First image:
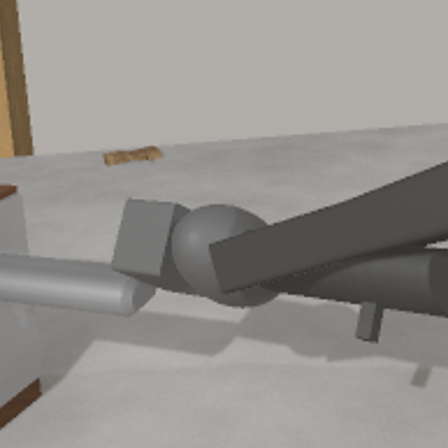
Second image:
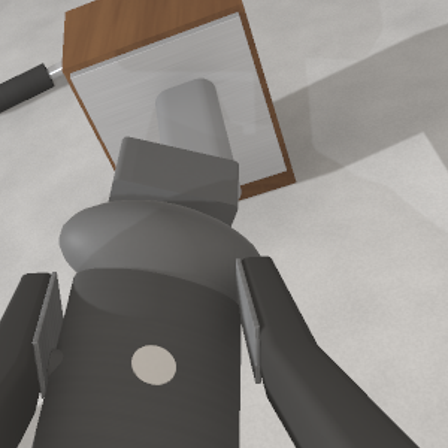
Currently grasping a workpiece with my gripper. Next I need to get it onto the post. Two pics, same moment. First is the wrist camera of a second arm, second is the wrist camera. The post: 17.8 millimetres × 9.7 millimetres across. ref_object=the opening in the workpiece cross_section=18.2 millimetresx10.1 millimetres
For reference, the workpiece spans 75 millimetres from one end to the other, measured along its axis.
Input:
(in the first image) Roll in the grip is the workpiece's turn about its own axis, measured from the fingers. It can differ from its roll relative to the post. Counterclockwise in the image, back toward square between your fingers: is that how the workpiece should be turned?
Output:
Yes
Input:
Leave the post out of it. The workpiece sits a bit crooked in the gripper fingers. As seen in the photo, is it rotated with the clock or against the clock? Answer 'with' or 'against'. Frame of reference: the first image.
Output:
with
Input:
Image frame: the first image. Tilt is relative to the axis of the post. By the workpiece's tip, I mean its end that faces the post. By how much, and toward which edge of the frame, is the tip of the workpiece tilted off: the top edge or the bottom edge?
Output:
2.2° toward the top edge
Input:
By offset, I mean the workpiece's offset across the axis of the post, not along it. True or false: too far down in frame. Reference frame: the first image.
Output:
False
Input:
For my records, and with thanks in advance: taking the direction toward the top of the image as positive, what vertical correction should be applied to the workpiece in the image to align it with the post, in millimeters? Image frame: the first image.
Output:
-11.4 mm
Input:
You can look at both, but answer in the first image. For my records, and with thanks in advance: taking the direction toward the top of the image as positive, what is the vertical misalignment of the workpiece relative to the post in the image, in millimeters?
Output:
+11.4 mm
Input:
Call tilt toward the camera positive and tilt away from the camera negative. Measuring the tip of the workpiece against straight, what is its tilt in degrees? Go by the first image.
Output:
-9.7°
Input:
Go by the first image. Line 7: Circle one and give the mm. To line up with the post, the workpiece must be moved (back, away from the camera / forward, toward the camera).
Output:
Back, away from the camera, 8.6 mm
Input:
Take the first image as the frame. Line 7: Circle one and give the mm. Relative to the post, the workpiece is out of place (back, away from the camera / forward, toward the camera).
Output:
Forward, toward the camera, 8.6 mm
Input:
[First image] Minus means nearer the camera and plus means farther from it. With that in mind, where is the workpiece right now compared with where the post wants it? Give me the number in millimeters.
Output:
-8.6 mm
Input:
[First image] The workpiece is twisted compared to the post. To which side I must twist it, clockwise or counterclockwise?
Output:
Counterclockwise
